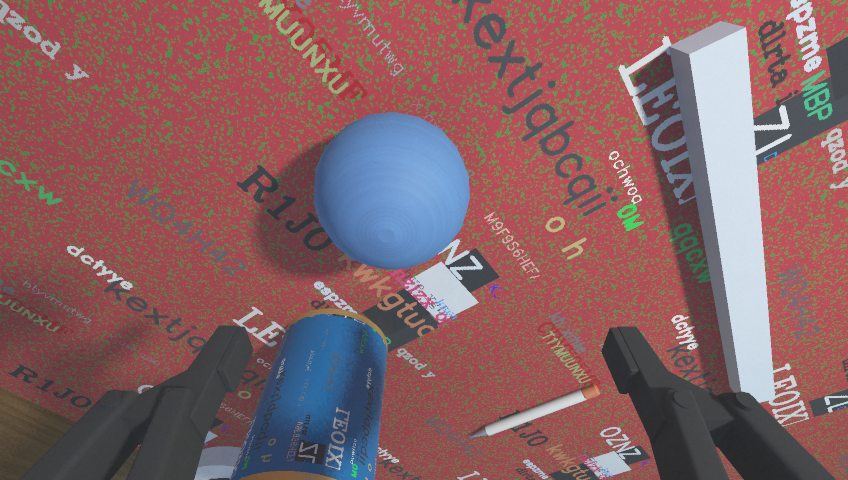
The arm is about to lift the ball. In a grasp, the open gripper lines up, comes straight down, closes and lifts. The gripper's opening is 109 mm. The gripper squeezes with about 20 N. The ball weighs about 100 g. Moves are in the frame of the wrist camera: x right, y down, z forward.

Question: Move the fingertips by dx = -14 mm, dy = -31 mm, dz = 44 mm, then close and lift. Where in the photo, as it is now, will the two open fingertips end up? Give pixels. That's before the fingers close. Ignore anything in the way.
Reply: (261, 238) and (524, 238)

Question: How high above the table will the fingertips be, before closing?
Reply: 58 mm

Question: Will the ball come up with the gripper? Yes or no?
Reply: No

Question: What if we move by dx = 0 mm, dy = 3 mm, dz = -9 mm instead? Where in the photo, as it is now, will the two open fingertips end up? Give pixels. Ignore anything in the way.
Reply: (236, 357) and (619, 358)

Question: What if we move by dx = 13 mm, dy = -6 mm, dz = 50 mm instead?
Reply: (330, 295) and (584, 296)

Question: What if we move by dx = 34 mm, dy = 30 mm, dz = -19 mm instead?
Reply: (348, 470) and (768, 472)

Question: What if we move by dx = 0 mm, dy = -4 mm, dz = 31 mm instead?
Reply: (283, 307) and (569, 308)
